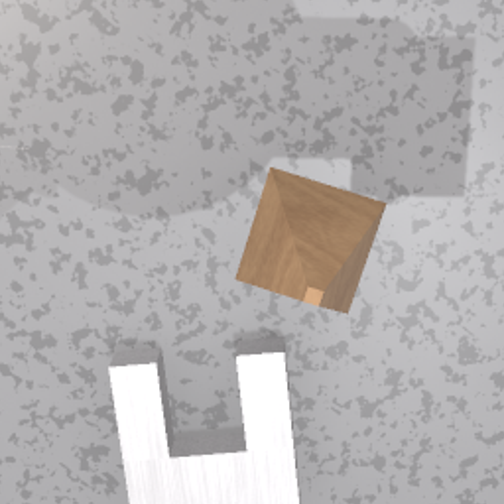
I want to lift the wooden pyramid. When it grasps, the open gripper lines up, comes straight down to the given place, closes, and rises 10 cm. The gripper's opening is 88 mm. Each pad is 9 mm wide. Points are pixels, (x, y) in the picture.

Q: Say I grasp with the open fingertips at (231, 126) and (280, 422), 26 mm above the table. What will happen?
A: It slips out as the fingers close.
